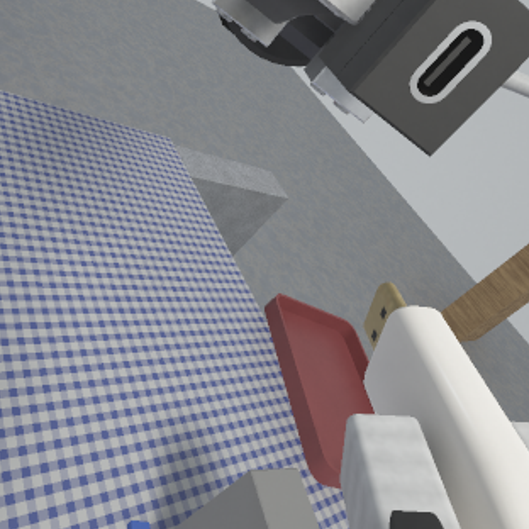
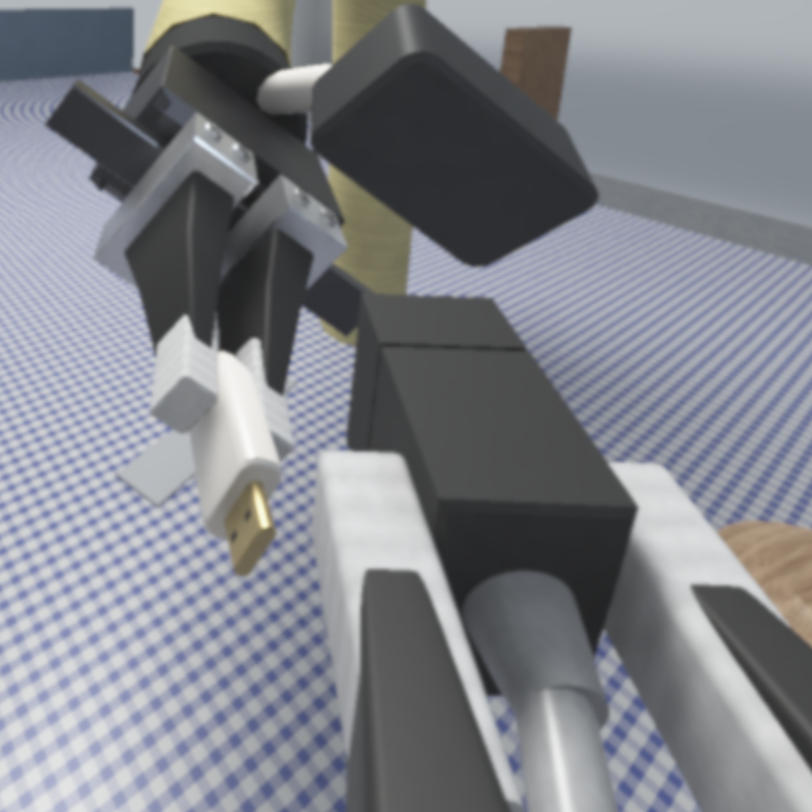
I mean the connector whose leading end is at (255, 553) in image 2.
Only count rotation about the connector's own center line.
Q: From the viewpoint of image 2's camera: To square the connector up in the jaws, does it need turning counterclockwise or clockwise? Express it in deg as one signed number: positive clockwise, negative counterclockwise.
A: 10
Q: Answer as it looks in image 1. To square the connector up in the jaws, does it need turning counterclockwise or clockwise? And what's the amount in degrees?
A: Counterclockwise, 10°
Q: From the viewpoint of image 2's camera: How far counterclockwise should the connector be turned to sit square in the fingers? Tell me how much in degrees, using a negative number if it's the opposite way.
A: -10
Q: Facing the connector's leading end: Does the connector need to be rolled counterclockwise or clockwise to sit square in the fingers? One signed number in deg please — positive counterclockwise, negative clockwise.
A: -10
